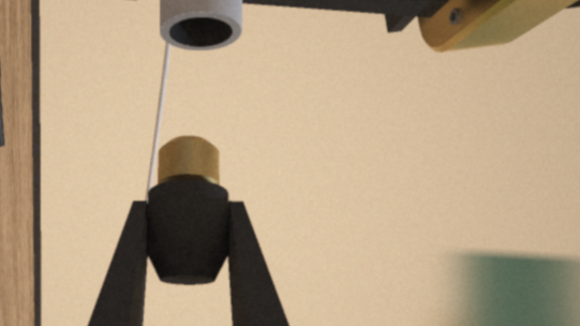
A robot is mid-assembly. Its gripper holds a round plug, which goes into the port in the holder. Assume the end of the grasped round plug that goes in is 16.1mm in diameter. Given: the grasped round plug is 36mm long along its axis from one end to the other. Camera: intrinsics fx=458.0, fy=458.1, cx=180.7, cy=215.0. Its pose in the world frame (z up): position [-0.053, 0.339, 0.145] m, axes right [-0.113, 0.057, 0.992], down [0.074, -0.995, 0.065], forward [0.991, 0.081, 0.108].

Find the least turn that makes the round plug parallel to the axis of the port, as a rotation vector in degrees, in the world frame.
[-2, 1, 13]
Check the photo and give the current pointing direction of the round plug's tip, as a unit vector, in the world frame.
[0.23, 0.97, -0.01]
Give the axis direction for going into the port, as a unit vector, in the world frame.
[0.00, 1.00, -0.05]
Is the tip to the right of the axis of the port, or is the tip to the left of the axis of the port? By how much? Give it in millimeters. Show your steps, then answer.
Tip at (188, 145), port at (200, 32)
Gap along the axis ≈ 29.8 mm
Pushed straight in, it lands at (189, 36)
Its miss has a component of 11.3 px to the left
Scale that way ≈ 3.73 px/mm
Offset = 11.3 / 3.73 = 3.0 mm
Answer: Left, 3.0 mm
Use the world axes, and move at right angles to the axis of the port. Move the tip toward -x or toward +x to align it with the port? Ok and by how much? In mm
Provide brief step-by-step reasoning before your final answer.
Move to the right ≈ 3.0 mm, along [-0.14, 0.05, 0.99]
Move further from the camera ≈ -2.1 mm, along [0.99, 0.01, 0.14]
x: 3.0 × -0.14 + -2.1 × 0.99 = -2.5 mm
Answer: -x, 2.5 mm
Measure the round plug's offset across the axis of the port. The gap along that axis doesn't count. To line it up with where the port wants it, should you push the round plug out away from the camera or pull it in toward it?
Pull in
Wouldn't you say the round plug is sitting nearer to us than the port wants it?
No
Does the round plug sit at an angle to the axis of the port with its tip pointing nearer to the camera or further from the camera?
Further
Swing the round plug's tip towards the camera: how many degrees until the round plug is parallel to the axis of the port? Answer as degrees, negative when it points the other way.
13
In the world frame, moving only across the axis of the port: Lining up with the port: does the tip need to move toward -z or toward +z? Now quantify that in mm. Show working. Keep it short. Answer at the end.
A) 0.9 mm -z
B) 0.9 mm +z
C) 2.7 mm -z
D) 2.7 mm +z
Move to the right ≈ 3.0 mm, along [-0.14, 0.05, 0.99]
Move further from the camera ≈ -2.1 mm, along [0.99, 0.01, 0.14]
z: 3.0 × 0.99 + -2.1 × 0.14 = 2.7 mm
Answer: D
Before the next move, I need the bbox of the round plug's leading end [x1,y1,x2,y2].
[167, 135, 209, 154]
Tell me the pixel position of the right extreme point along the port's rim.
(232, 32)
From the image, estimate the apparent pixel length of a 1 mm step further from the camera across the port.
1.8
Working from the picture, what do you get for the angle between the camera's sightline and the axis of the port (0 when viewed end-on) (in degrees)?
64°
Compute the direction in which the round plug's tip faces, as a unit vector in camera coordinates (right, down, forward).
[0.02, -0.95, 0.30]
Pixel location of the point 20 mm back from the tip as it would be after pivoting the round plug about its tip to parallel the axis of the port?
(188, 220)
